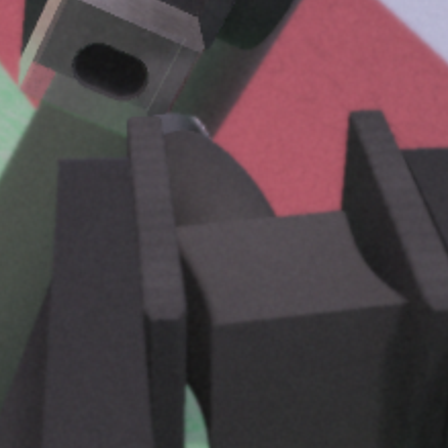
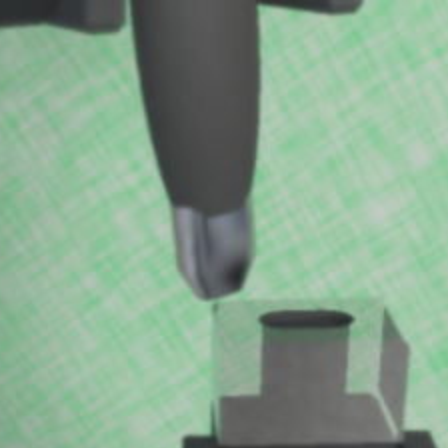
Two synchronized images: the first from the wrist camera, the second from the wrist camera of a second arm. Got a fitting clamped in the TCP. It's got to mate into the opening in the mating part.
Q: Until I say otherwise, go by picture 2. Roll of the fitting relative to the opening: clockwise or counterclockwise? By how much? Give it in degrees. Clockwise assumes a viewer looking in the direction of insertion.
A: 26.6° counterclockwise
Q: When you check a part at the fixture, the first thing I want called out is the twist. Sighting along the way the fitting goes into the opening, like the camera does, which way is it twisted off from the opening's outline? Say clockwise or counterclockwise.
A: counterclockwise
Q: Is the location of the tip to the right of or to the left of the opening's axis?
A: Left
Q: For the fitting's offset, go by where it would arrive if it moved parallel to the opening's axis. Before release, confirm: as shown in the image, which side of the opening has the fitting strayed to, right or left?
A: Left
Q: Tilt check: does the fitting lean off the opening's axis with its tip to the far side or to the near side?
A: Far side
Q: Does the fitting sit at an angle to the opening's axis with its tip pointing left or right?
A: Right
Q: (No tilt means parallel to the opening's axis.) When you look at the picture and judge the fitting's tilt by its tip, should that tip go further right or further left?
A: The tip should go further left.
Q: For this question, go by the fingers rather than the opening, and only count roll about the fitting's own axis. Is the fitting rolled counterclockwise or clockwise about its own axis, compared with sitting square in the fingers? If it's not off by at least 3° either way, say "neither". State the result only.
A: neither
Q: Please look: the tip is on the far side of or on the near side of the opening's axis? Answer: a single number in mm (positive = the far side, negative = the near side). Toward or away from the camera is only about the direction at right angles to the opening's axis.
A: 1.4
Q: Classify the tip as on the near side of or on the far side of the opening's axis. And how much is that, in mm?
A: 1.4 mm to the far side
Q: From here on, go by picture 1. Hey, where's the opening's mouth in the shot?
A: [110, 72]
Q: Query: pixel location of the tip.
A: [164, 125]
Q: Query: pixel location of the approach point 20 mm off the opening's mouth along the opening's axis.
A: [117, 187]
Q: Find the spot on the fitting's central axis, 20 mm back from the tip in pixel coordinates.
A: [221, 228]
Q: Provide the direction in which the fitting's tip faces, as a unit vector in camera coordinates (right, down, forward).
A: [-0.18, -0.48, 0.86]
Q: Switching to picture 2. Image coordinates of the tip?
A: [219, 291]
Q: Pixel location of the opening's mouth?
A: [306, 319]
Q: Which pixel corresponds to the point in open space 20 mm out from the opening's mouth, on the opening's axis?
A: [319, 6]
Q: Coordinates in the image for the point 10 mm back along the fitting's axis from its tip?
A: [207, 149]
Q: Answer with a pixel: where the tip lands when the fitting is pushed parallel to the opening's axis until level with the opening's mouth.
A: [219, 312]
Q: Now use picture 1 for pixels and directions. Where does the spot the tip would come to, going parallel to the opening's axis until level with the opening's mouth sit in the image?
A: [163, 117]
